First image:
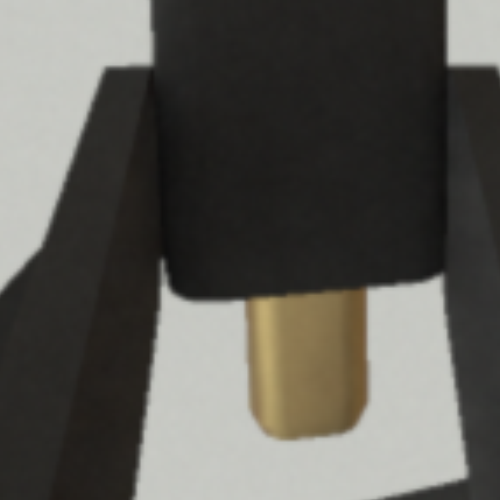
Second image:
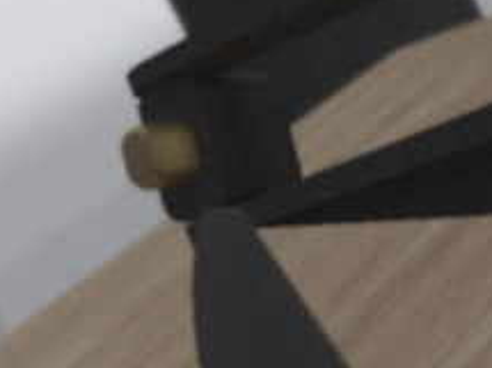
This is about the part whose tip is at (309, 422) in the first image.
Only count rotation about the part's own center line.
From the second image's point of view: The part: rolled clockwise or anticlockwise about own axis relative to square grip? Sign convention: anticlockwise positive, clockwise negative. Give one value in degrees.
-8

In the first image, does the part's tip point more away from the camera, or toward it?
away

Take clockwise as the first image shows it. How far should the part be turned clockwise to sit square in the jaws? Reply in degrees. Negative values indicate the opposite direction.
8

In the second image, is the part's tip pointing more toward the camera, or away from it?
toward

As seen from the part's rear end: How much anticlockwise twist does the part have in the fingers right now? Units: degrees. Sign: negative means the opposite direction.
8

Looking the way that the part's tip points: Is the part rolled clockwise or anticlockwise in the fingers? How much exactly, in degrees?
anticlockwise, 8°
